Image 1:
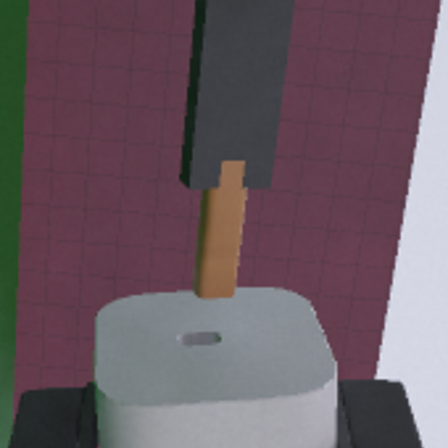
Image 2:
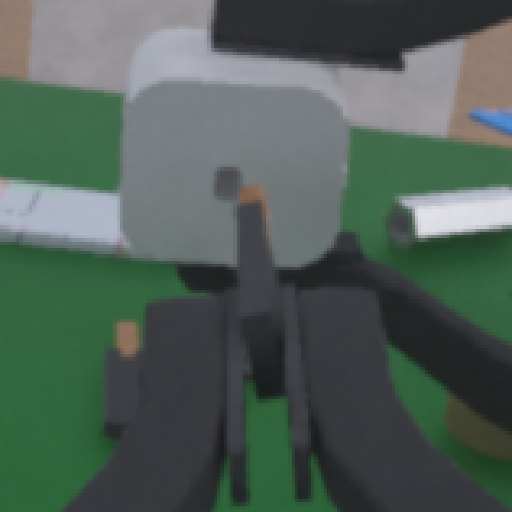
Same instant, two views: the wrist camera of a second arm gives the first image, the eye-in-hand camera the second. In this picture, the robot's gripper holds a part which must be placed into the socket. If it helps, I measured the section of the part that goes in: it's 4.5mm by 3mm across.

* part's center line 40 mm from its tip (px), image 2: [263, 347]
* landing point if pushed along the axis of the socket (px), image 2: [252, 175]

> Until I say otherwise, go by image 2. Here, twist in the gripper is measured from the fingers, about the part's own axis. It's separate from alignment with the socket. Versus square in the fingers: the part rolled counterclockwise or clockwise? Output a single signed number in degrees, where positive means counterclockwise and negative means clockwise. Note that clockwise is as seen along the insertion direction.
+7.9

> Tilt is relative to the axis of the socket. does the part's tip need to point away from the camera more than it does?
no

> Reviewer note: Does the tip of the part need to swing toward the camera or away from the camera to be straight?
The tip needs to swing 7.5° toward the camera.
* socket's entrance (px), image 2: [227, 184]
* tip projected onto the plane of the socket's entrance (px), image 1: [214, 349]

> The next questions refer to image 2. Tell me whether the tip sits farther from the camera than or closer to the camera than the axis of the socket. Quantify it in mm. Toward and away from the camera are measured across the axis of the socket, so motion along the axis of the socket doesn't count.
closer, 1.2 mm

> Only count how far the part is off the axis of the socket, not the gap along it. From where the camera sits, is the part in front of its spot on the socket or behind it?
in front
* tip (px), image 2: [253, 201]
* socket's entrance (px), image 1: [199, 338]

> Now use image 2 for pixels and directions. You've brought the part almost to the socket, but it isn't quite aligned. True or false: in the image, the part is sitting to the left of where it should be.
False

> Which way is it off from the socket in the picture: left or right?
Right
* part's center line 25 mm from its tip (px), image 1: [238, 62]
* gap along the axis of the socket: 6.9 mm

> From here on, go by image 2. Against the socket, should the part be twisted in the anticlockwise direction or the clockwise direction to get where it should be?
clockwise
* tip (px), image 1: [213, 293]
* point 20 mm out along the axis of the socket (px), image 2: [228, 263]

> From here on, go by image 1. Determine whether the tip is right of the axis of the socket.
yes

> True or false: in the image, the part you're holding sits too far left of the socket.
False
